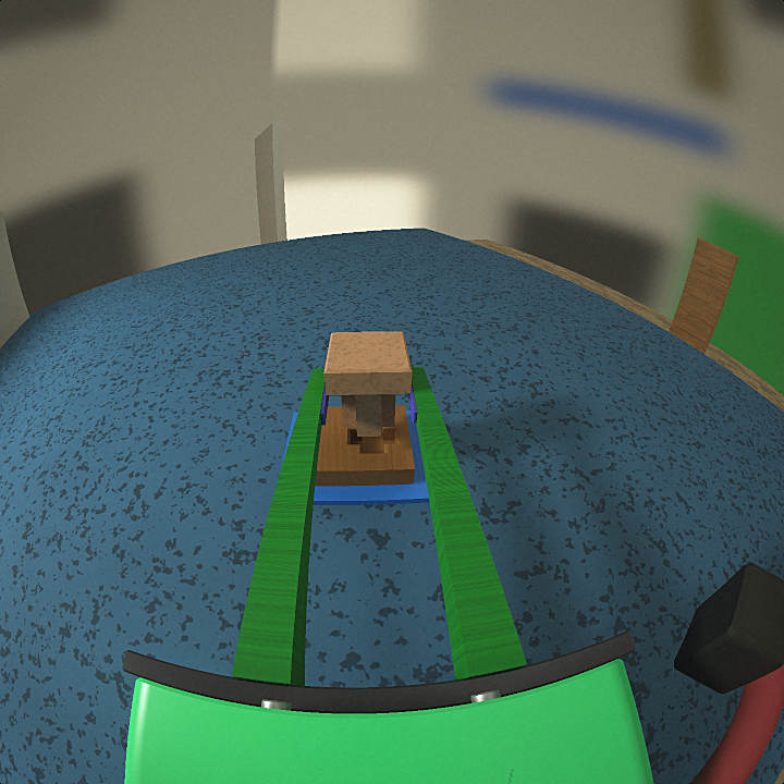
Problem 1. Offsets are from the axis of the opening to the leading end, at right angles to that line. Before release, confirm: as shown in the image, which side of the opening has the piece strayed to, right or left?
Left
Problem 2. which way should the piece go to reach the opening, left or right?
right
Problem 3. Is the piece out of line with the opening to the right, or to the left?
left
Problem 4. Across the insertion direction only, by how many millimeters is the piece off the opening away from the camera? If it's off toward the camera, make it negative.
-3.4 mm
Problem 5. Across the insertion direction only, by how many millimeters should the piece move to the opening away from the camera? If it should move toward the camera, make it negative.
+3.4 mm
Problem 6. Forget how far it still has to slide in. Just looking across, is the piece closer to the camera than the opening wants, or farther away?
closer
